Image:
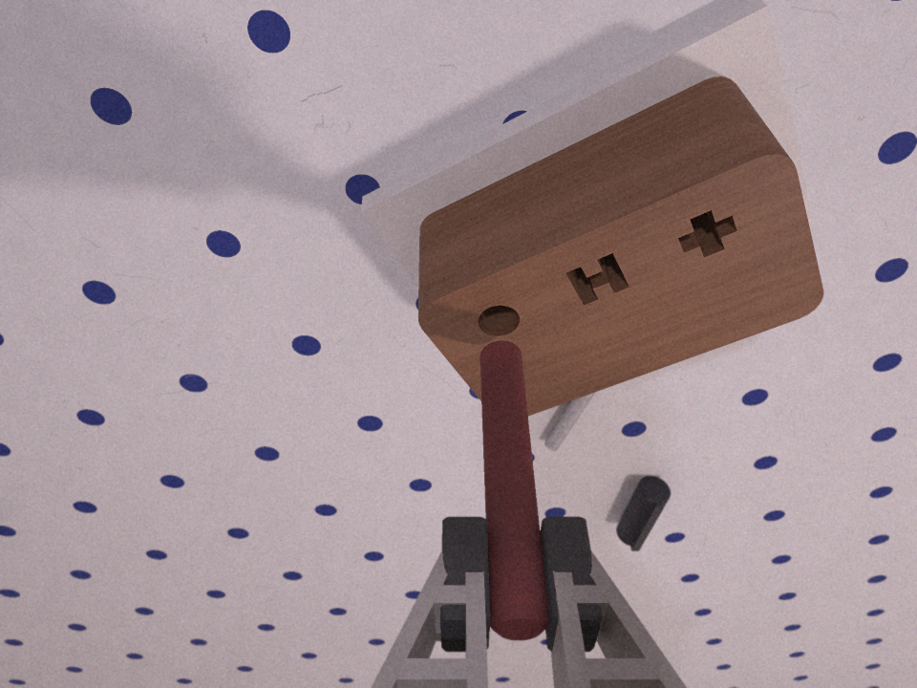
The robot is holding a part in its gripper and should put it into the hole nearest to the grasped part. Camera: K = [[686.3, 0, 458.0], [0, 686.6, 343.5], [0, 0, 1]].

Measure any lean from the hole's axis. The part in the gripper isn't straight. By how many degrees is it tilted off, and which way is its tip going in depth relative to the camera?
4°, tip away from the camera

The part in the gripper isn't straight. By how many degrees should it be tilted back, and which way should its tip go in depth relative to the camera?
4°, tip toward the camera

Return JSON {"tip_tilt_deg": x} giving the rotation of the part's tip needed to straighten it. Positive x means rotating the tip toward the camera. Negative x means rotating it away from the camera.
{"tip_tilt_deg": 4}

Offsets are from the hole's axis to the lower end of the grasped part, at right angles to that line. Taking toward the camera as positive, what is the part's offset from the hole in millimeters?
-3.9 mm

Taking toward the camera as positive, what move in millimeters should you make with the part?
3.9 mm
